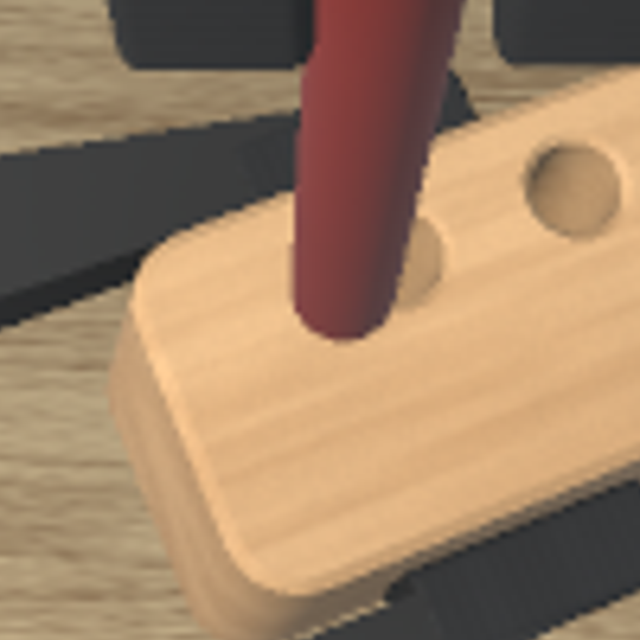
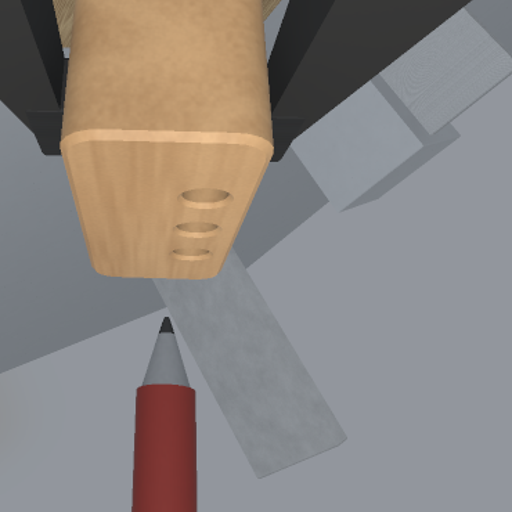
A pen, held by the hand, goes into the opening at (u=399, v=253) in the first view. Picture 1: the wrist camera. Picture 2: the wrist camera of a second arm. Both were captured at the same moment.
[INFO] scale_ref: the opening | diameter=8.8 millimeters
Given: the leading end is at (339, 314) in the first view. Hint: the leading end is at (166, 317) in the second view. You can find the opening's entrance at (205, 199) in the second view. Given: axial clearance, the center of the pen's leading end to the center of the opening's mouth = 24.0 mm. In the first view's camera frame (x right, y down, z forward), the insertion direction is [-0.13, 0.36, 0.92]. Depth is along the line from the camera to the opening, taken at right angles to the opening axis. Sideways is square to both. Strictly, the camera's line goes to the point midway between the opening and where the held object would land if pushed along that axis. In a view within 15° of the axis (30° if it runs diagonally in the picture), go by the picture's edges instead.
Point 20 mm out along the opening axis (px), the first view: (437, 192)
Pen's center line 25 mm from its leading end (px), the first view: (349, 248)
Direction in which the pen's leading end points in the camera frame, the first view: [-0.02, 0.32, 0.95]
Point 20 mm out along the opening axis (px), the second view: (207, 309)
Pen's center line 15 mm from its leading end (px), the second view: (165, 428)
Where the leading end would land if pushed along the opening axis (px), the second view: (168, 170)
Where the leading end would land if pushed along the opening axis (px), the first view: (302, 379)
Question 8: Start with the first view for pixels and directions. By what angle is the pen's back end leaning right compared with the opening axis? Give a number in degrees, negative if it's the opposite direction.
-4
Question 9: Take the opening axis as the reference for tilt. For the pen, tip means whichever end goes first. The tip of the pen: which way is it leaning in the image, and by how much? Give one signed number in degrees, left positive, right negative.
-4°
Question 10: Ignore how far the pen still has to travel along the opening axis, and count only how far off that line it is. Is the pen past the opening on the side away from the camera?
No
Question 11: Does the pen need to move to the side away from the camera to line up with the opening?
Yes
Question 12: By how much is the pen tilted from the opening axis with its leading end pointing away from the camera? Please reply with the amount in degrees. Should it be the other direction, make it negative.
6
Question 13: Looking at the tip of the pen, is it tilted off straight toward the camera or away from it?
Away
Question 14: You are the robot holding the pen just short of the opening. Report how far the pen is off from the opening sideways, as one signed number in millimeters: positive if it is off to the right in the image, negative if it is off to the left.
-1.8 mm
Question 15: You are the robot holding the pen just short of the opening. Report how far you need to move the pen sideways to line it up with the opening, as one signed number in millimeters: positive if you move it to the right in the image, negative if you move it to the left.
+1.8 mm
